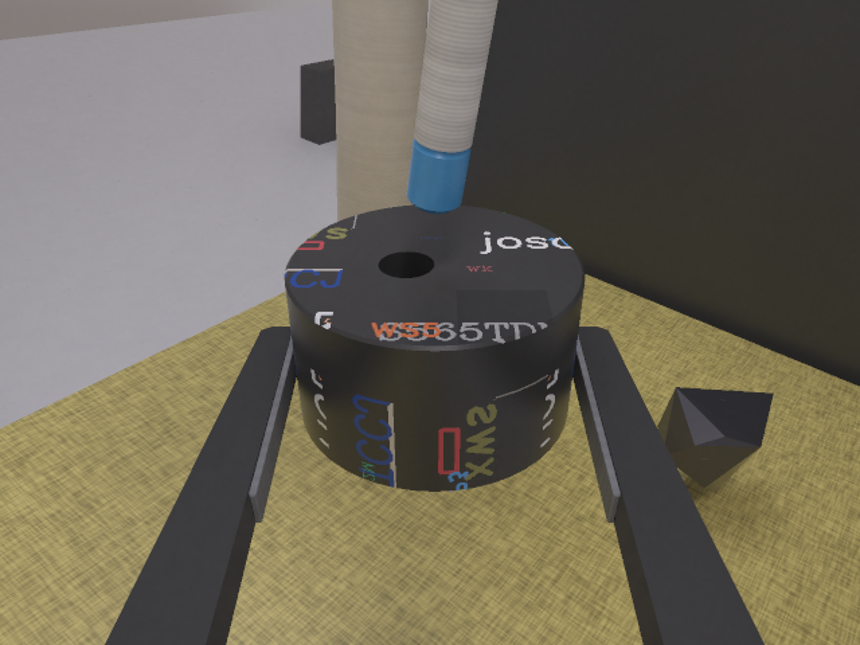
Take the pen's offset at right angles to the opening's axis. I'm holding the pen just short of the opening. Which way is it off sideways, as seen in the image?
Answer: Right.
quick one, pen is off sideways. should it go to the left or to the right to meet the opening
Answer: to the left
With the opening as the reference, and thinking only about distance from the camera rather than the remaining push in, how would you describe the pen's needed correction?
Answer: Further from the camera
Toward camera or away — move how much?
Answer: 1 mm away from the camera.
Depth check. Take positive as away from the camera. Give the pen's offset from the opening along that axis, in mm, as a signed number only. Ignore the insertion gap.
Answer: -1
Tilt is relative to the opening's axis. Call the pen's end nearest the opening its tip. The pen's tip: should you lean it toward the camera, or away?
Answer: toward
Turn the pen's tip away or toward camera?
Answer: toward
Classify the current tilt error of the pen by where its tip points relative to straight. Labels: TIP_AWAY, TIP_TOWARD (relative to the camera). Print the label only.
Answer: TIP_AWAY
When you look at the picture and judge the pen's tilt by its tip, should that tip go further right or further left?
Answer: The tip should go further right.
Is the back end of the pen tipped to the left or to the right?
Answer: right
